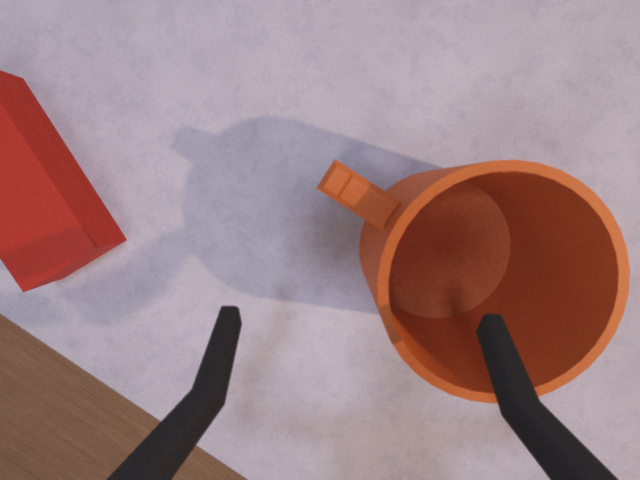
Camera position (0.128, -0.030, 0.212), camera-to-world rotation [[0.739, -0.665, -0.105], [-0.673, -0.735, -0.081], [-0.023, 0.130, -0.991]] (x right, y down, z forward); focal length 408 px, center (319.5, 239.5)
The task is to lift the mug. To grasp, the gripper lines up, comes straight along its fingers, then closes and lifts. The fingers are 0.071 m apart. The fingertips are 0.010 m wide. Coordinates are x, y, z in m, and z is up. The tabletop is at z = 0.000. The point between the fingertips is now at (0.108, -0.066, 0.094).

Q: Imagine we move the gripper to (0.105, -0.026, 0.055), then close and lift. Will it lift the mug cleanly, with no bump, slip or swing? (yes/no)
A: no

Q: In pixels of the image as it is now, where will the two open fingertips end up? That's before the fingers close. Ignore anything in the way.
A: (186, 216) and (369, 221)

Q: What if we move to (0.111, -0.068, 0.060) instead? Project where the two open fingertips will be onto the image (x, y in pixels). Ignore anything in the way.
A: (270, 288) and (458, 294)

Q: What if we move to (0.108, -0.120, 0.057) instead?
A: (354, 385) and (534, 391)

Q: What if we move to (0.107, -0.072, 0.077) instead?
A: (260, 317) and (469, 323)

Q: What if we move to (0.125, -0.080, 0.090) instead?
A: (315, 310) and (549, 318)
